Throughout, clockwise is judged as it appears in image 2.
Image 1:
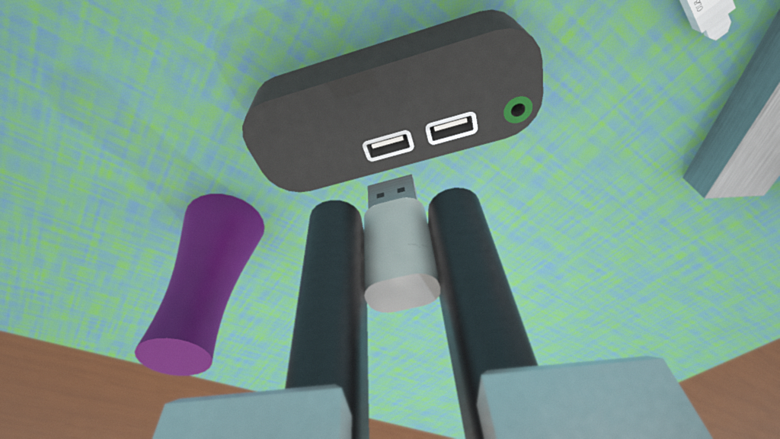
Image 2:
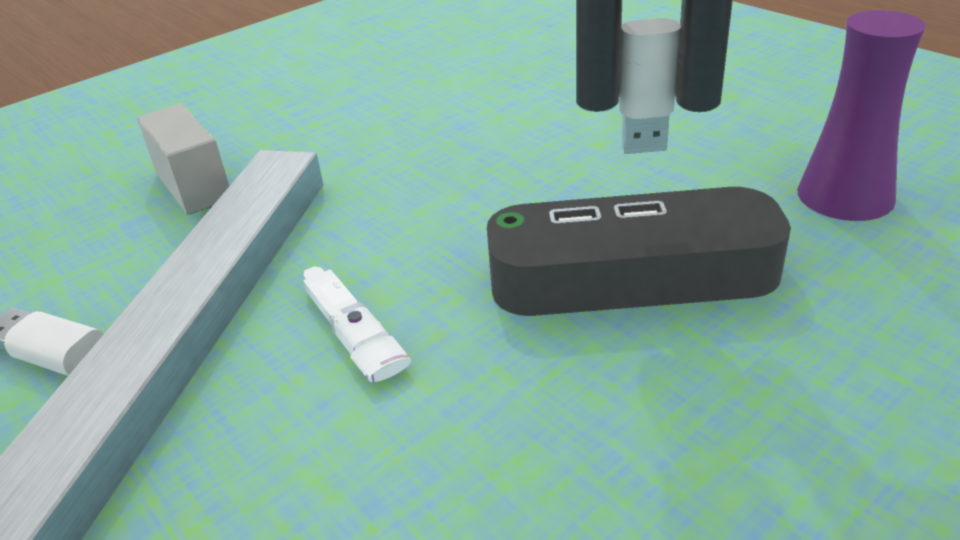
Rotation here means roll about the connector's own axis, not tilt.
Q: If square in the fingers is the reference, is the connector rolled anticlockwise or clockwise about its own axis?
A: anticlockwise

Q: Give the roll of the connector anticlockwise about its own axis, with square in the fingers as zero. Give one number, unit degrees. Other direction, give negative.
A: +11.0
